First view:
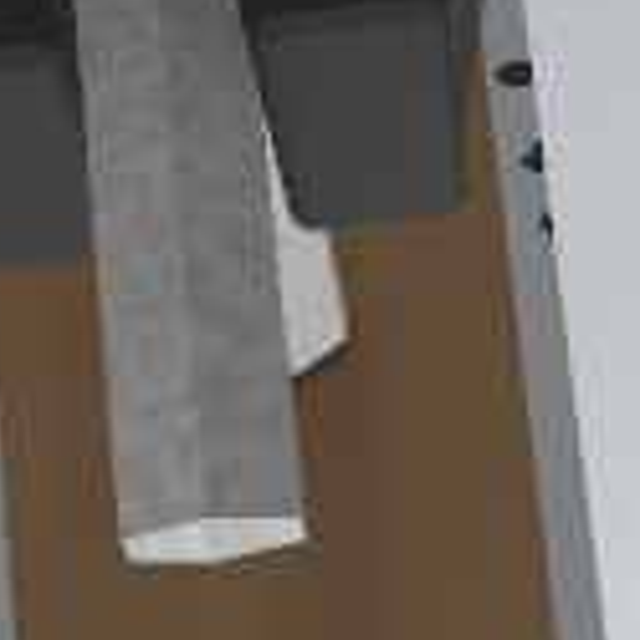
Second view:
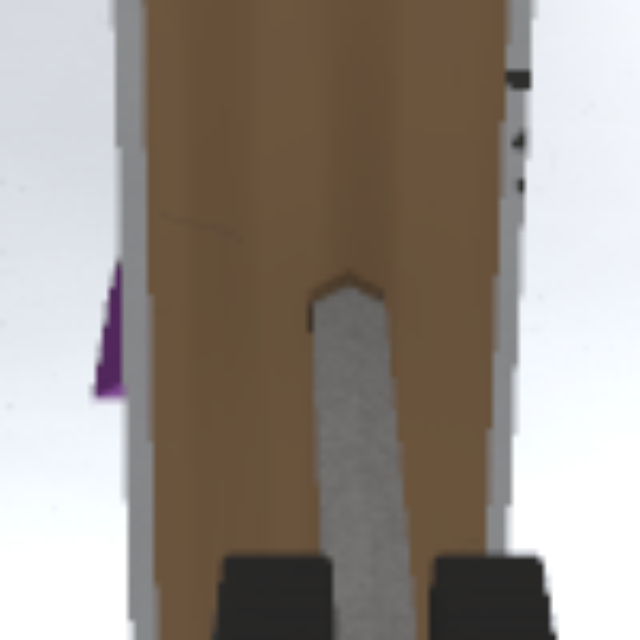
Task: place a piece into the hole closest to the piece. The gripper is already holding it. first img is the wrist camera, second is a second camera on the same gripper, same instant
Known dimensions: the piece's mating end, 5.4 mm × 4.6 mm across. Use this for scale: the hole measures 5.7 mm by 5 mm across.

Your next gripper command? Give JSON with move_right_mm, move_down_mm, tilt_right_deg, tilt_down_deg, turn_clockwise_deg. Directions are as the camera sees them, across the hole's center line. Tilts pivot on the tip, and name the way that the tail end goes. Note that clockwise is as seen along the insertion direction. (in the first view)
{"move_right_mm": -0.1, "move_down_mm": 0.0, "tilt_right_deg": 0, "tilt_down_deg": 0, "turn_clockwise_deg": 0}
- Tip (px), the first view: (289, 316)
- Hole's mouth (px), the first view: (291, 327)
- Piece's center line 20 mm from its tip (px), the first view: (256, 186)
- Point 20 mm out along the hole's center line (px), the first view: (255, 200)
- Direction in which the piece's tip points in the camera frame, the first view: [0.00, 0.38, 0.92]
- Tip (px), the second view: (348, 322)
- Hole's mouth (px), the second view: (346, 311)
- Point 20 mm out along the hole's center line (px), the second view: (354, 440)
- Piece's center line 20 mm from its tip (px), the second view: (357, 453)
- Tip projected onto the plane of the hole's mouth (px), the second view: (347, 311)
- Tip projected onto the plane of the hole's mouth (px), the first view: (292, 327)
